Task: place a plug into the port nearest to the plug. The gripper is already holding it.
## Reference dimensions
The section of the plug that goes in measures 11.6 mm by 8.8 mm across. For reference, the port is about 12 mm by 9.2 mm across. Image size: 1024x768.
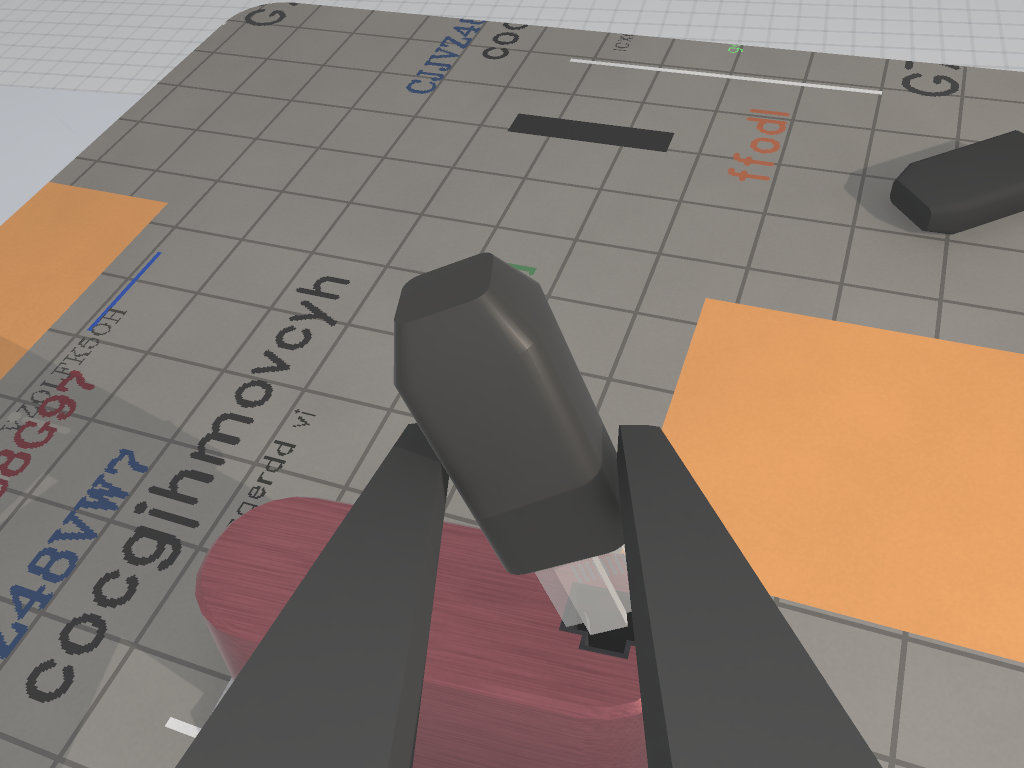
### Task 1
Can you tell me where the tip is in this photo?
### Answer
(607,598)

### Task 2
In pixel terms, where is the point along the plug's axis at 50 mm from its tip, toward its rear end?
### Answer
(448,295)

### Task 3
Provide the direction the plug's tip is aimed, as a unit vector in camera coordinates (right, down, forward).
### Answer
[0.39, 0.75, 0.53]

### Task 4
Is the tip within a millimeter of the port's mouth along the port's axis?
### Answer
no

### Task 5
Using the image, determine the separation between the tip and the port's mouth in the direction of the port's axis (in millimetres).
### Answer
7.8 mm

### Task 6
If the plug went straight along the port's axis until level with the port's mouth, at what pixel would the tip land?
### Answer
(607,632)

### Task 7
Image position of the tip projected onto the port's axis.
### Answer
(613,581)

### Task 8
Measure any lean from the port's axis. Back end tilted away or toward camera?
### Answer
away

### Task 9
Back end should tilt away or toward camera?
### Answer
toward

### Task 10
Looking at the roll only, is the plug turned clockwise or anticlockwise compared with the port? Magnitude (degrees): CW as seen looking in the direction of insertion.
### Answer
anticlockwise, 15°

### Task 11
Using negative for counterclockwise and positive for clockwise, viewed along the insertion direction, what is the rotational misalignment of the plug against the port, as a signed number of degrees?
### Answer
-15°

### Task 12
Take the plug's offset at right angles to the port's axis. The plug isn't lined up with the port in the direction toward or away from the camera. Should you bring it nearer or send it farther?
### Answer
Farther

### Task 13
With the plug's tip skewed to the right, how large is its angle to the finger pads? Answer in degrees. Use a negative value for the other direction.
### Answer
22

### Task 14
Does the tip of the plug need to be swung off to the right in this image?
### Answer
No.
